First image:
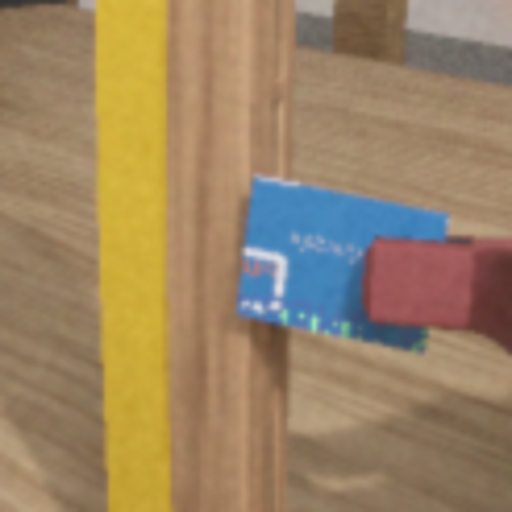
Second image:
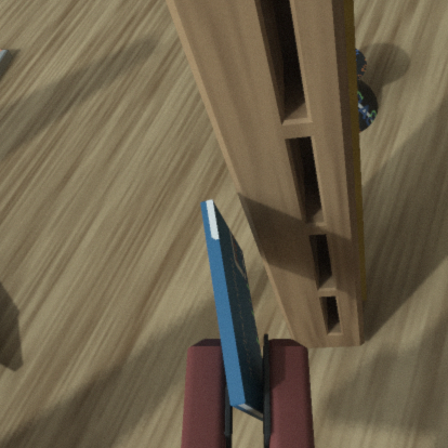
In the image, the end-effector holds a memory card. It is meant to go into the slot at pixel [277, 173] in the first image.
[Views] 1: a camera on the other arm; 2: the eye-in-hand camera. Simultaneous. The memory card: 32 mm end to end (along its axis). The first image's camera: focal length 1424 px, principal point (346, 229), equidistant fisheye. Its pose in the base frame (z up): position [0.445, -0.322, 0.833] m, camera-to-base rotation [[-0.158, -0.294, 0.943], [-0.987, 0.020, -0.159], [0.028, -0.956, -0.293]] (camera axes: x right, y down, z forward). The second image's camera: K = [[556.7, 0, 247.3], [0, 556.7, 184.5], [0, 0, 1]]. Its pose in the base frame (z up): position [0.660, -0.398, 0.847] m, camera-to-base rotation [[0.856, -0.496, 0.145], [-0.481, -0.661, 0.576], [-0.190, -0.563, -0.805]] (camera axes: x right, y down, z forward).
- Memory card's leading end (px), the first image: (245, 245)
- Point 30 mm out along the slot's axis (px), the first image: (442, 194)
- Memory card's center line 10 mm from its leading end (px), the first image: (304, 258)
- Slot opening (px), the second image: (308, 187)
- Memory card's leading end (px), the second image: (223, 228)
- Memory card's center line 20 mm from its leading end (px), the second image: (241, 336)
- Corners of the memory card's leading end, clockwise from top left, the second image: (200, 201), (212, 198), (242, 250), (232, 252)
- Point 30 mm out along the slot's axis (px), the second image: (317, 367)
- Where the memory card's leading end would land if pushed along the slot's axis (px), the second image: (223, 220)
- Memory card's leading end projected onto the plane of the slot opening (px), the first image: (236, 244)

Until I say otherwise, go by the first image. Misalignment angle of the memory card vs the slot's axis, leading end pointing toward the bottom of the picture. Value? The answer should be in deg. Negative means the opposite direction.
-3.6

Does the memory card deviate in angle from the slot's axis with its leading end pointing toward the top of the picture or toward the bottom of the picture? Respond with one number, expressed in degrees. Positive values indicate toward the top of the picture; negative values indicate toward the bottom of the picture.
3.6

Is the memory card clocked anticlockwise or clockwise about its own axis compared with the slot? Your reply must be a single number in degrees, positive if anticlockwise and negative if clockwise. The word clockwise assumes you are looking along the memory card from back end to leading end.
1.0

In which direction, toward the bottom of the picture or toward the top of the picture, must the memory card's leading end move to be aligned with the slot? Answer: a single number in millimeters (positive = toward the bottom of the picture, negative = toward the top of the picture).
-13

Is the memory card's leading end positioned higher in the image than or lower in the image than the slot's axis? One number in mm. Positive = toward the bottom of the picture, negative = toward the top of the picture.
13

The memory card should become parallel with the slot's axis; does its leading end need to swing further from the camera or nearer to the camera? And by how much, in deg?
11.6° further

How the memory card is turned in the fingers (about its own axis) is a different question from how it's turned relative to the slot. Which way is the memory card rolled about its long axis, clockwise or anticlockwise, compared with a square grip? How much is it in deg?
11.5° anticlockwise

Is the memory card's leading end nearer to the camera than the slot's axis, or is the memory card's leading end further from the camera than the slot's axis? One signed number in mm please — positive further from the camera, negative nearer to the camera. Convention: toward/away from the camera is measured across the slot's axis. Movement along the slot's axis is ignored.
-13
